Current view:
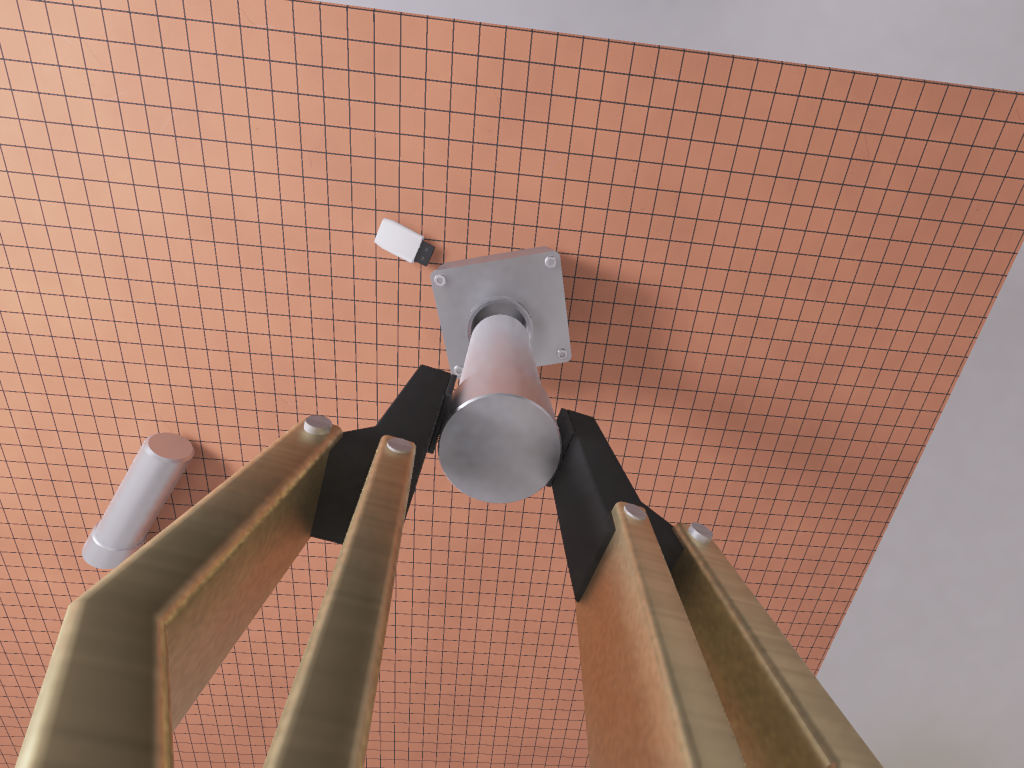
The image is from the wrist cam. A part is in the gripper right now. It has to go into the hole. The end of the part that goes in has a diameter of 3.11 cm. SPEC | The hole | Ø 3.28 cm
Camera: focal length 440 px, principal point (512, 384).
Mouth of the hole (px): (499, 332)
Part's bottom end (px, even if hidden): (500, 343)
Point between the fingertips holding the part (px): (500, 418)
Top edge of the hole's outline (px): (498, 303)
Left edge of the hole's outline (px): (470, 332)
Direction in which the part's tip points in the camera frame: [-0.02, -0.34, 0.94]
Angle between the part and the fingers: 0.0 degrees
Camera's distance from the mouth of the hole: 25.5 cm
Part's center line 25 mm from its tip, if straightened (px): (500, 356)
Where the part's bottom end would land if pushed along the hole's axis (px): (500, 332)
